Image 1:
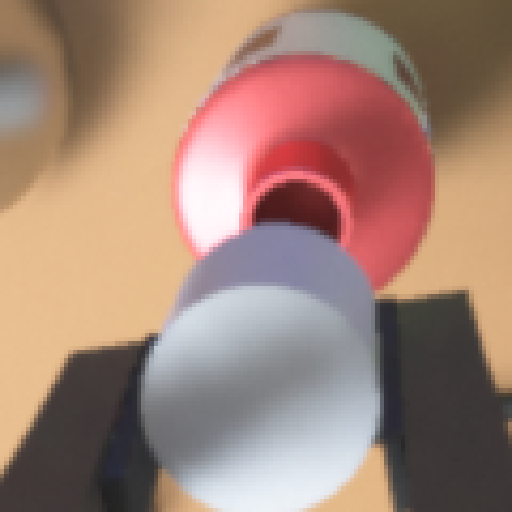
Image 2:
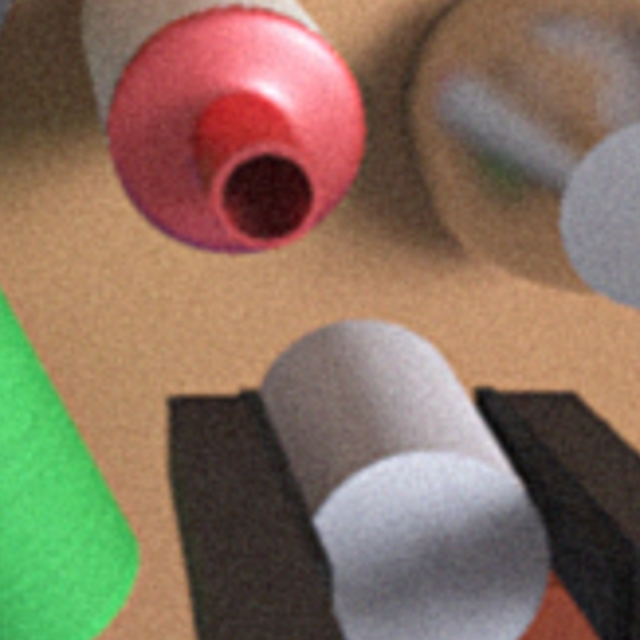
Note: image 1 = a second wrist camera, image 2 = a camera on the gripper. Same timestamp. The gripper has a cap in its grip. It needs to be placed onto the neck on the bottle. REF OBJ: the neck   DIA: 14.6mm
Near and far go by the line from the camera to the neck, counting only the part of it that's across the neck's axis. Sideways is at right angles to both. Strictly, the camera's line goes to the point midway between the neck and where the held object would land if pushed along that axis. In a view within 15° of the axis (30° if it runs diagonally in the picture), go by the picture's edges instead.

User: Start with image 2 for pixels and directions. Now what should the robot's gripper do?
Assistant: Move the cap 1.5 mm to the right and 1.3 mm toward the viewer. Then guide it straight on.
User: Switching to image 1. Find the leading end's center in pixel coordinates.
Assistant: (276, 324)
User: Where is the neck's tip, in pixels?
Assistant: (296, 225)
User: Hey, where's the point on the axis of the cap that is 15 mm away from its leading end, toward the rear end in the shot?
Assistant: (266, 375)
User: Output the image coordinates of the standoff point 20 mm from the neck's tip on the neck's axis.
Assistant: (287, 268)
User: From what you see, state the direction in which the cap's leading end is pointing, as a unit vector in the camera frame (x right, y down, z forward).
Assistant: [-0.04, -0.09, 1.00]
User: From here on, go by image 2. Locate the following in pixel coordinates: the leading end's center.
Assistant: (356, 416)
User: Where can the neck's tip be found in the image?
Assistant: (267, 197)
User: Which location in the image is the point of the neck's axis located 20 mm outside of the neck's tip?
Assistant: (301, 268)
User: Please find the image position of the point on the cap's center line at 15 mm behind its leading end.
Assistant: (401, 514)
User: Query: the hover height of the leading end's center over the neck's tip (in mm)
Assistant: 47.3
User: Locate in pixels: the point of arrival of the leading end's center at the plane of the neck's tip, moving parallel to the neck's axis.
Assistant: (261, 210)
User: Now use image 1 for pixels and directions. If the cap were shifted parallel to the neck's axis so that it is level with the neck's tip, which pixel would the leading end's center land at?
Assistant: (299, 210)
